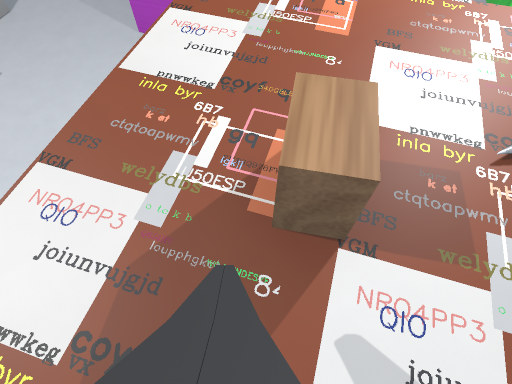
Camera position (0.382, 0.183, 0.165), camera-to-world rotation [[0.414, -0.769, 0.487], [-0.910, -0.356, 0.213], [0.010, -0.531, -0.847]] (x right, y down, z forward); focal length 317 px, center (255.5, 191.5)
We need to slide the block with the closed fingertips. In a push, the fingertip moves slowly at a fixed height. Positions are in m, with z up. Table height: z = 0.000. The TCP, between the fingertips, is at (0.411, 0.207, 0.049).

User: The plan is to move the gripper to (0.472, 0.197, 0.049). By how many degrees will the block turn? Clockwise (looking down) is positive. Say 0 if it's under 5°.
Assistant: 0
